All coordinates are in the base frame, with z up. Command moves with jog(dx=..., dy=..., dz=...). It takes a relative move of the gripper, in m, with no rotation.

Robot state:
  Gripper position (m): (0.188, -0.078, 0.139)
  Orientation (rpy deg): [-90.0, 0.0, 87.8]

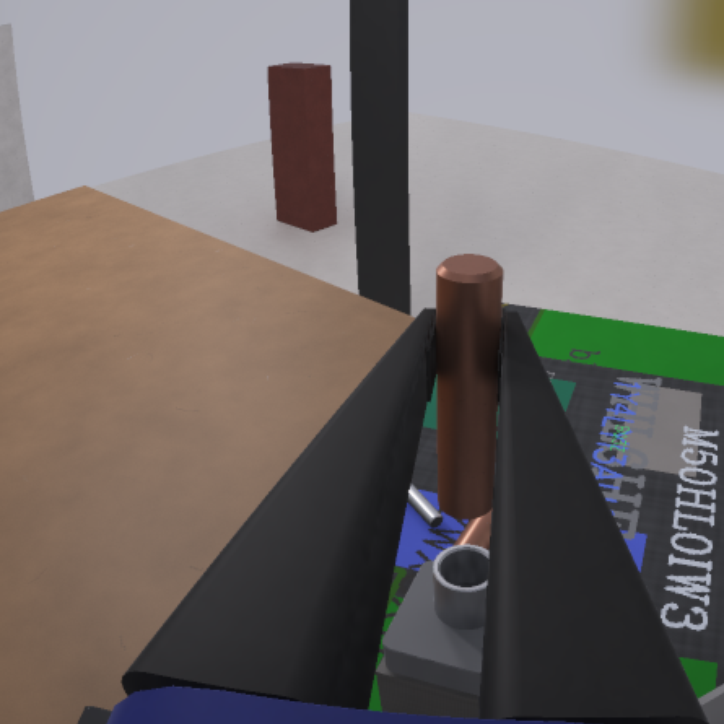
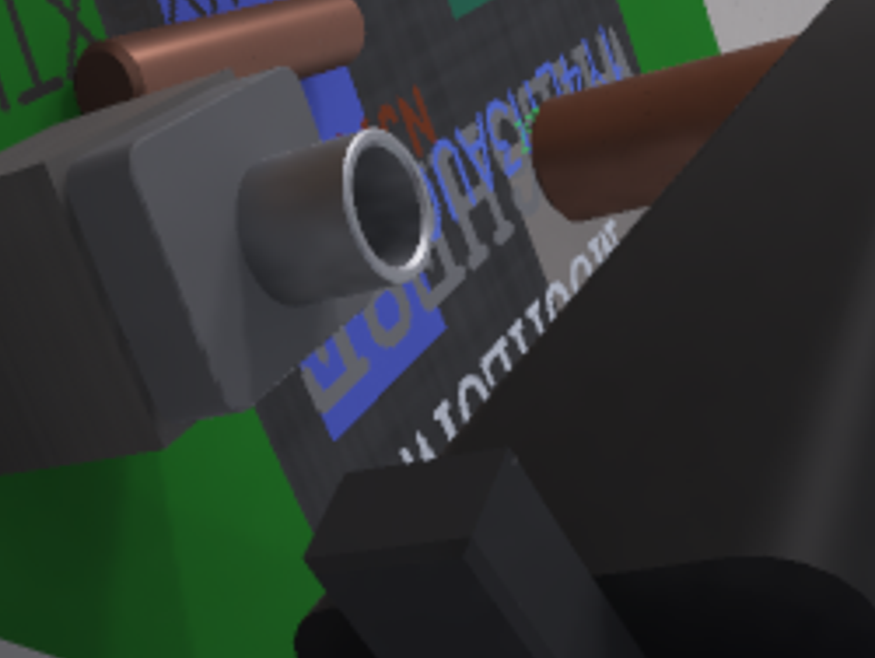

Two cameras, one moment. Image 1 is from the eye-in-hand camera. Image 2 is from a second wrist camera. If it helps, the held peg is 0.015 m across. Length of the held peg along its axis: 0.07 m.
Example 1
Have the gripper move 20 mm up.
jog(dx=0.000, dy=0.000, dz=0.020)
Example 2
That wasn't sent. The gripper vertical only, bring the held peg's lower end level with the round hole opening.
jog(dx=0.000, dy=0.000, dz=-0.024)
